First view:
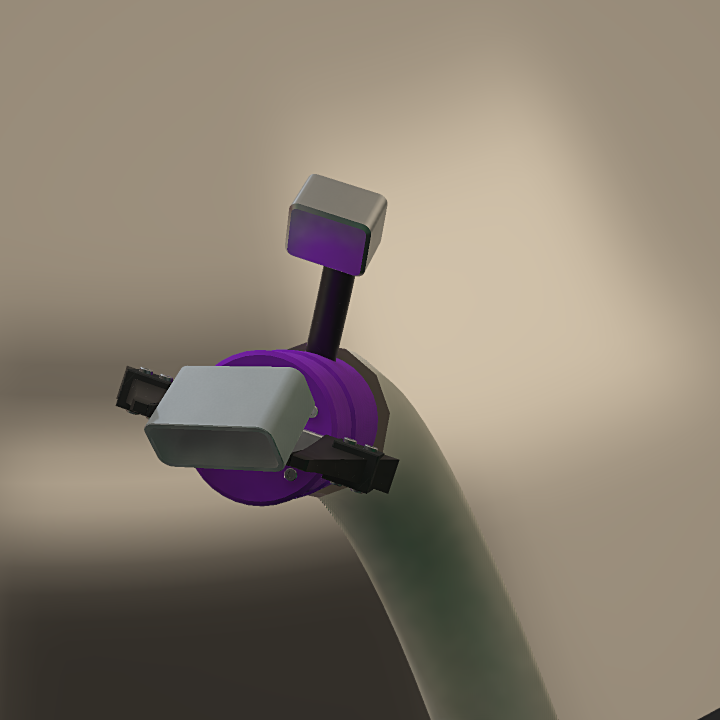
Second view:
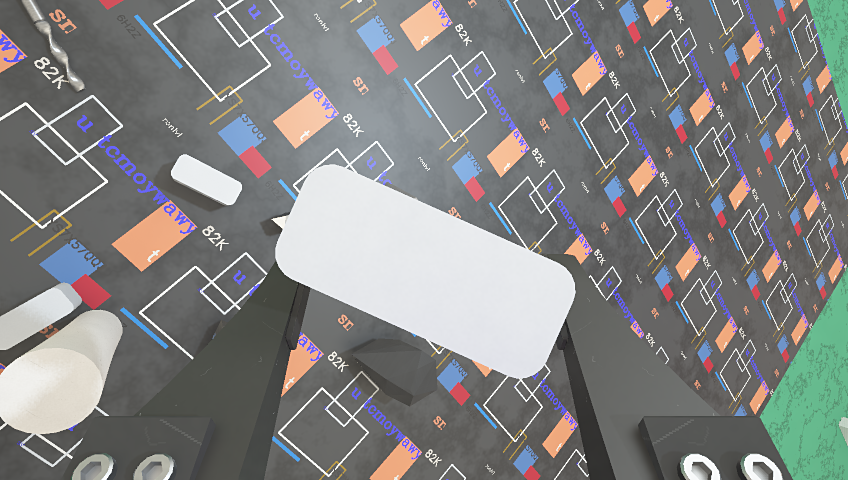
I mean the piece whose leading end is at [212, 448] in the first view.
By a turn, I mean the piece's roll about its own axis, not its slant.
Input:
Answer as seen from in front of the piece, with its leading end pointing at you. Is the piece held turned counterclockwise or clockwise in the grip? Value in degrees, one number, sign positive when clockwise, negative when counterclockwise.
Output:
-24
